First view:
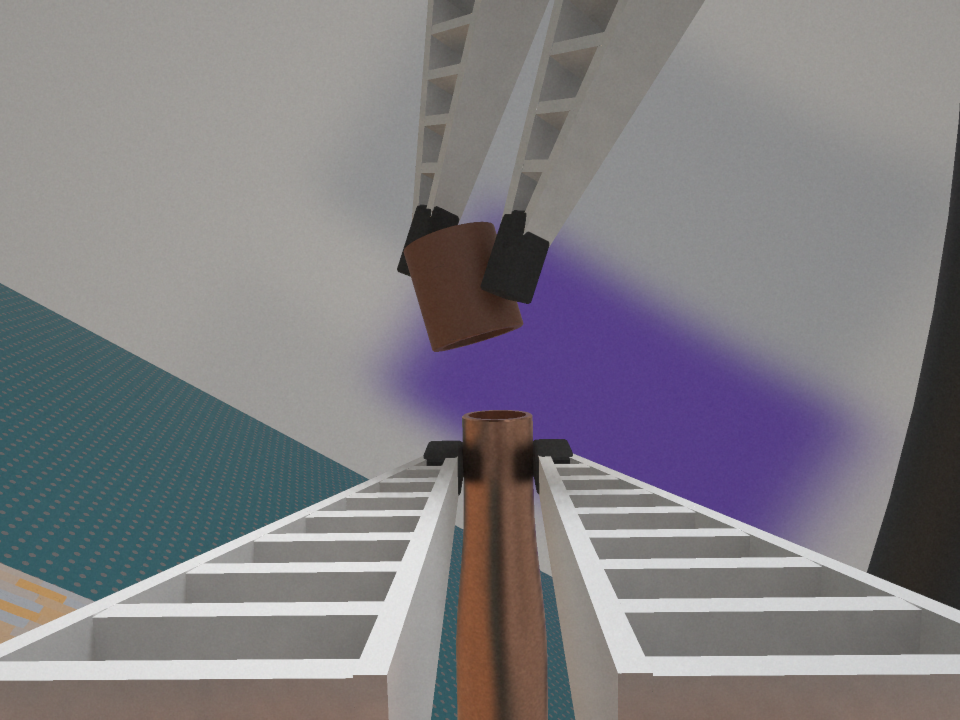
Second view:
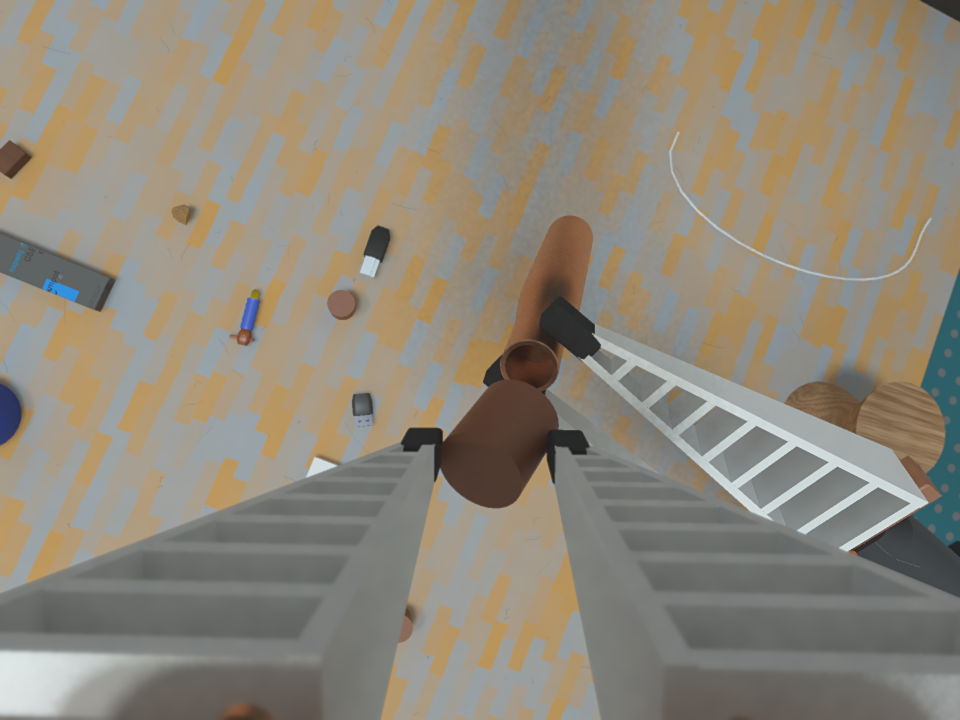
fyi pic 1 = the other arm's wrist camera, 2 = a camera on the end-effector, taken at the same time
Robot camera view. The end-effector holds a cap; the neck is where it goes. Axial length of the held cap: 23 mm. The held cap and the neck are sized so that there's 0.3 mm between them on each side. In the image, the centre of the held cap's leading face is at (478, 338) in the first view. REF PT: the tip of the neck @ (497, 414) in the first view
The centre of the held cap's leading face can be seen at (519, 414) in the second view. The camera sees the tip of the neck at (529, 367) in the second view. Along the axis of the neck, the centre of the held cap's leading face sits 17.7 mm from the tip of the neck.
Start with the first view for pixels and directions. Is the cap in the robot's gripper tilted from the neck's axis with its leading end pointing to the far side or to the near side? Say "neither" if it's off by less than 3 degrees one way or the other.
Near side
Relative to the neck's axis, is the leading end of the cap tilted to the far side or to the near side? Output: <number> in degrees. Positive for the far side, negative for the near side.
-7
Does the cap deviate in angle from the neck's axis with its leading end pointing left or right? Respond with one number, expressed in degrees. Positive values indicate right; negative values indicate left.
15
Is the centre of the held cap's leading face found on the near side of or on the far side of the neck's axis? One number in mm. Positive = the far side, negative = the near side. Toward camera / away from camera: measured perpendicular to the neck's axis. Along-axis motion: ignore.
-3.3
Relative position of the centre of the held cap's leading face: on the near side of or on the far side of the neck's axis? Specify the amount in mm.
3.3 mm to the near side
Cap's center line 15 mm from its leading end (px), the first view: (459, 274)
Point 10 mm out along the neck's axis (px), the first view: (496, 371)
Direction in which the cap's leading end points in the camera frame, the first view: [0.28, 0.96, -0.05]
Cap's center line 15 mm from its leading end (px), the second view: (494, 450)
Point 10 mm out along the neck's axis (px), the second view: (524, 383)
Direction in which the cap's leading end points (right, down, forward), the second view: [0.44, -0.49, 0.75]
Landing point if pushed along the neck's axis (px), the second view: (528, 384)
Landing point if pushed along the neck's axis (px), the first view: (479, 417)
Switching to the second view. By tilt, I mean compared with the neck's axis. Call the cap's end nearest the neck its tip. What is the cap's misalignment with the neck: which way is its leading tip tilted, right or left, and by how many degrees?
Right, 13 degrees
